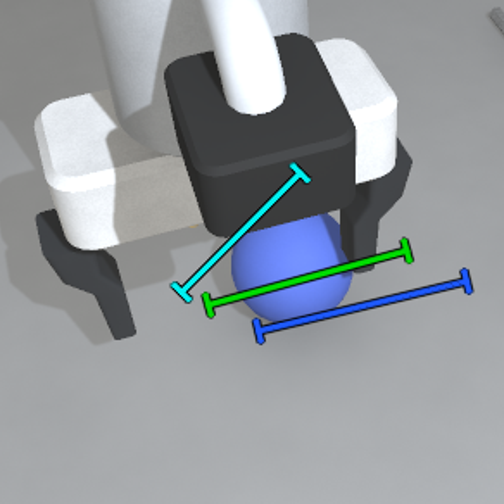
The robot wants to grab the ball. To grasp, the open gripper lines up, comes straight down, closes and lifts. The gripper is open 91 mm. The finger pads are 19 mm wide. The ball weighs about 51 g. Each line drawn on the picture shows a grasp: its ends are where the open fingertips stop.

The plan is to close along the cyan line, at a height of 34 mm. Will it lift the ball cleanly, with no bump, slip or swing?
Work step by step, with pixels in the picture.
Open fingertips: [181, 292] and [300, 173]
Way in: clear.
The fingers overlap it by 14 mm from their tips.
They meet a corner or a slope.
That's too steep for friction to hold.
Answer: No
